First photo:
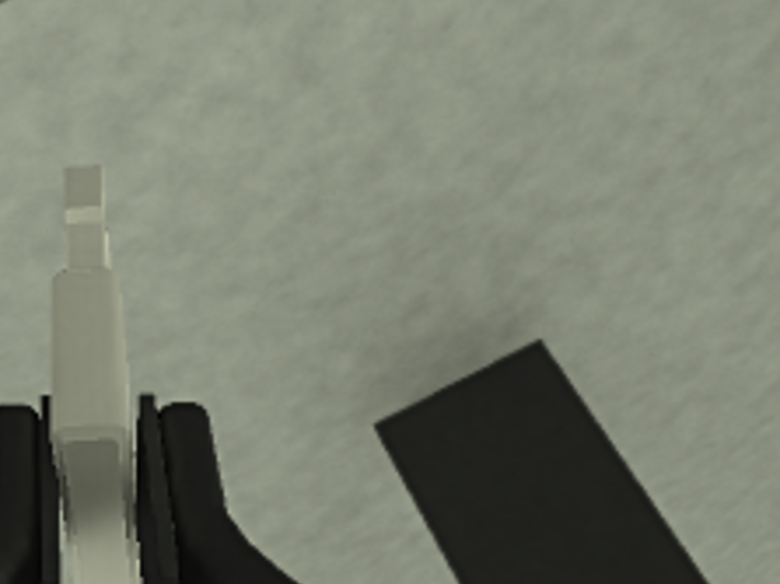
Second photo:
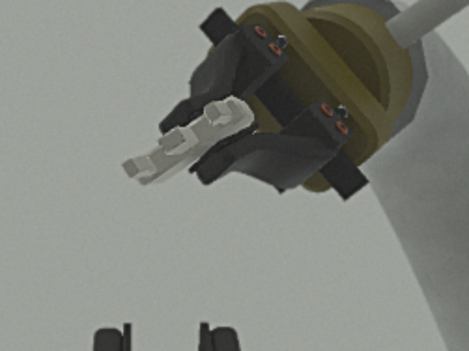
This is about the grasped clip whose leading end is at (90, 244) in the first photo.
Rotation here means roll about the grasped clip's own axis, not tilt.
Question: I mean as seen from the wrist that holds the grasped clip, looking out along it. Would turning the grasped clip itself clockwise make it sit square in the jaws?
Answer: Yes
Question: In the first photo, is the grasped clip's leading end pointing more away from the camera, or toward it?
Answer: Away
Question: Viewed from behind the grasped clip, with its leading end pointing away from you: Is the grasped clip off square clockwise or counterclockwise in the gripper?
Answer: Counterclockwise
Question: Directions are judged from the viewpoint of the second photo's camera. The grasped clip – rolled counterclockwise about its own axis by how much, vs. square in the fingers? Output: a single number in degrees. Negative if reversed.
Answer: -6.0
